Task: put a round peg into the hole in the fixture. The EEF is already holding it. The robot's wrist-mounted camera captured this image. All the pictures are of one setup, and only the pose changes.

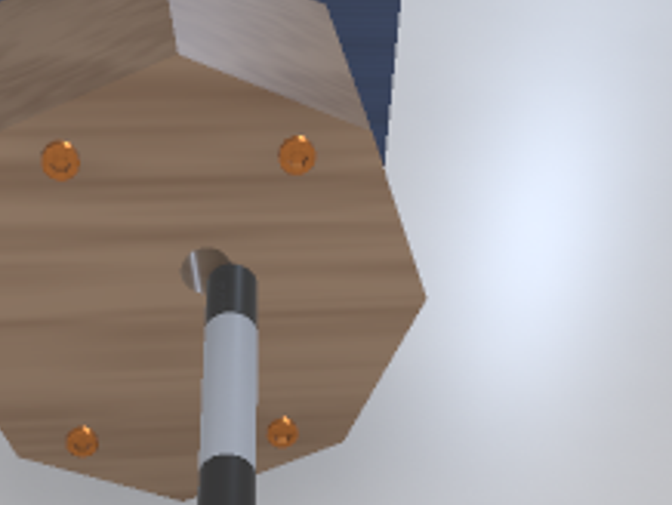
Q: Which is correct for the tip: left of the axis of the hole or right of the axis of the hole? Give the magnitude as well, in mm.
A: right, 2.9 mm

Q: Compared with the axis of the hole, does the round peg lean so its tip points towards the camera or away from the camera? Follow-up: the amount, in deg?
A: towards, 5 degrees

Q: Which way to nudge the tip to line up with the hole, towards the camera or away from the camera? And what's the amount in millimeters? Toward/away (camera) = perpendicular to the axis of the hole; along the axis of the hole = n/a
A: away, 2.2 mm
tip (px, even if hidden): (232, 282)

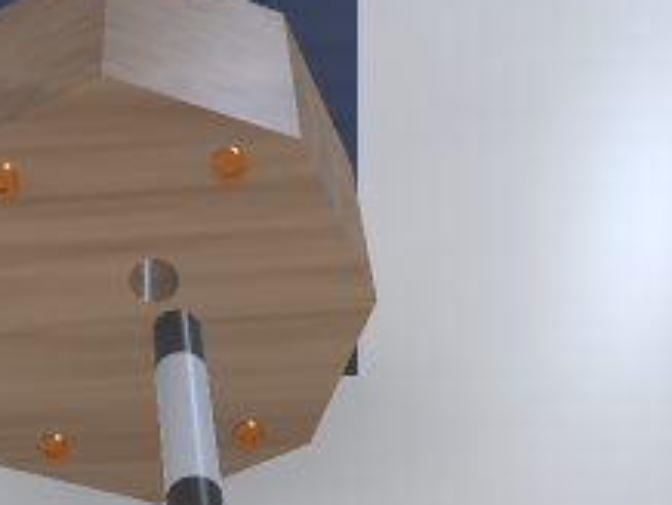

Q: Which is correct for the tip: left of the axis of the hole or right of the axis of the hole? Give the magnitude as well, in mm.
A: right, 2.8 mm

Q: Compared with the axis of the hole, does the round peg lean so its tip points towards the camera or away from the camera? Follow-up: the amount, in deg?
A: 0 degrees

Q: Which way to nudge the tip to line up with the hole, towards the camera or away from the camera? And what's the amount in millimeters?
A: towards, 0.2 mm
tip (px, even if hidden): (176, 329)

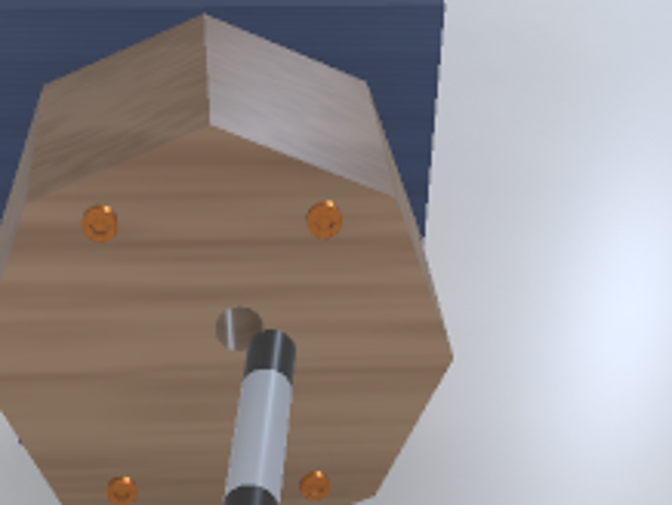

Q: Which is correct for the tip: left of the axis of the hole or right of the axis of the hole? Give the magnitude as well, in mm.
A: right, 4.0 mm

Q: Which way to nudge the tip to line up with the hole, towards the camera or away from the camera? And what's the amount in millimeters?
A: away, 1.9 mm
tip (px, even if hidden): (272, 349)

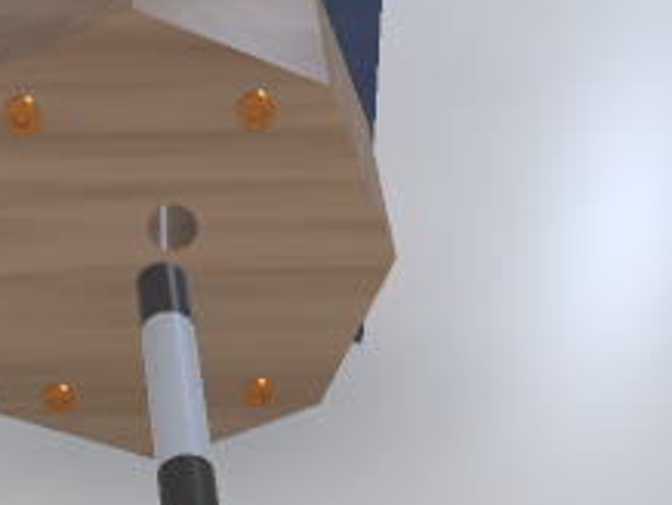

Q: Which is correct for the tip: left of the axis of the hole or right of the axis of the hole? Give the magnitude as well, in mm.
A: left, 1.4 mm

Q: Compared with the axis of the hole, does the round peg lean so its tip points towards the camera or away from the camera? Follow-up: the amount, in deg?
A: towards, 6 degrees

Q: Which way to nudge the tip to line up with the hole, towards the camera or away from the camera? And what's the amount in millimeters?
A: away, 0.2 mm
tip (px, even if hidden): (161, 281)

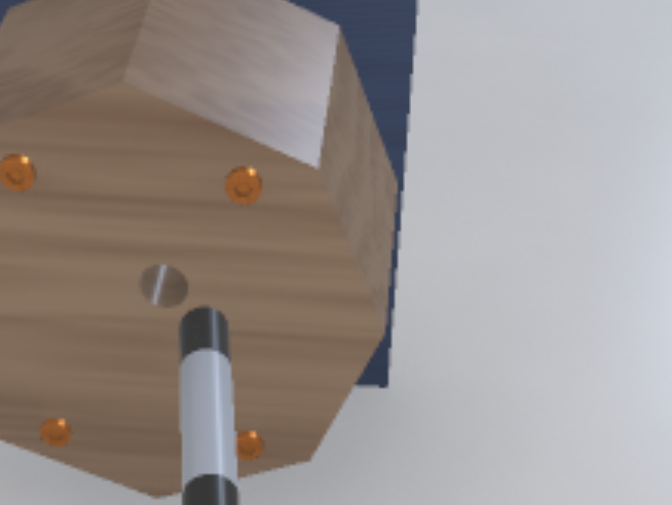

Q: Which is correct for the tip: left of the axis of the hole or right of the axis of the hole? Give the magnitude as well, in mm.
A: right, 6.1 mm

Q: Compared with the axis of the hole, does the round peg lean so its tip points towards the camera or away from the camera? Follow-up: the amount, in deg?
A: away, 5 degrees

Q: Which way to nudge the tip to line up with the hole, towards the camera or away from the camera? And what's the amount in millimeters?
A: away, 2.5 mm
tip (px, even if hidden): (203, 326)

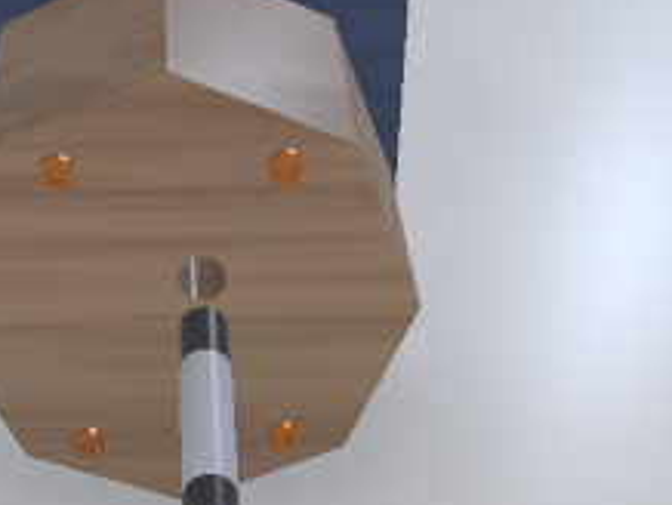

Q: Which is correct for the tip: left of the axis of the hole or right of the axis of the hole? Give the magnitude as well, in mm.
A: 0.0 mm

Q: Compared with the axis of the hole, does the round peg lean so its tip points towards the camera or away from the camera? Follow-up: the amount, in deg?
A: 0 degrees

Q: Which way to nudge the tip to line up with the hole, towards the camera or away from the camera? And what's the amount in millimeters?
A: 0.0 mm
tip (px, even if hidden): (203, 326)

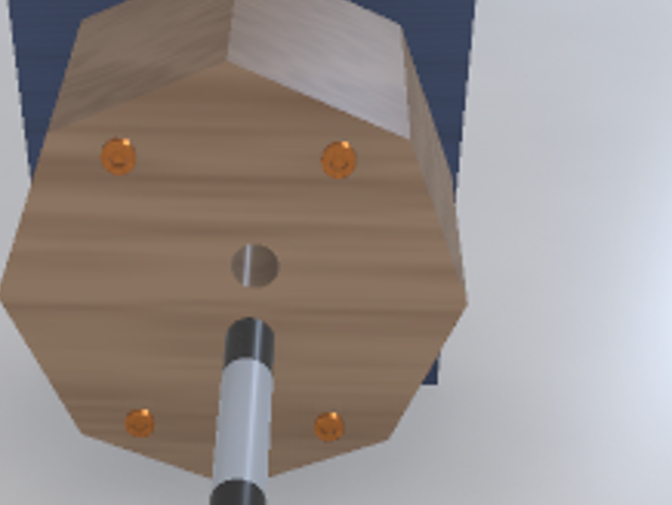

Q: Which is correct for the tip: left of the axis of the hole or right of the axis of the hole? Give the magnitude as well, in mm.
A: 0.0 mm

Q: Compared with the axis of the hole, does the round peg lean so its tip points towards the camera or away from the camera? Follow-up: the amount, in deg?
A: 0 degrees

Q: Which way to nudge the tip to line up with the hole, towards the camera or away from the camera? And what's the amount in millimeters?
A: 0.0 mm
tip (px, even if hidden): (250, 337)

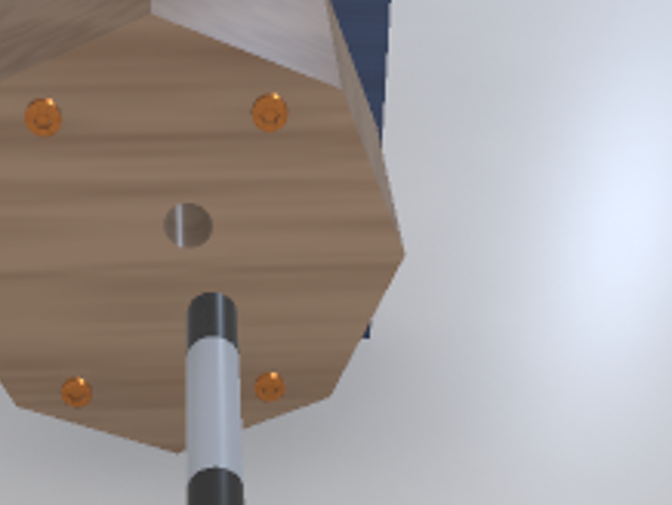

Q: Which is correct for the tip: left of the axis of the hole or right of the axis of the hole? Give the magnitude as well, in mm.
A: right, 2.6 mm

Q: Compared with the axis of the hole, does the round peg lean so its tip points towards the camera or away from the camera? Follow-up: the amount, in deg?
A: towards, 2 degrees

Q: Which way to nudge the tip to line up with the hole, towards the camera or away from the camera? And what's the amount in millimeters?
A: towards, 1.5 mm
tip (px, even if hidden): (212, 311)
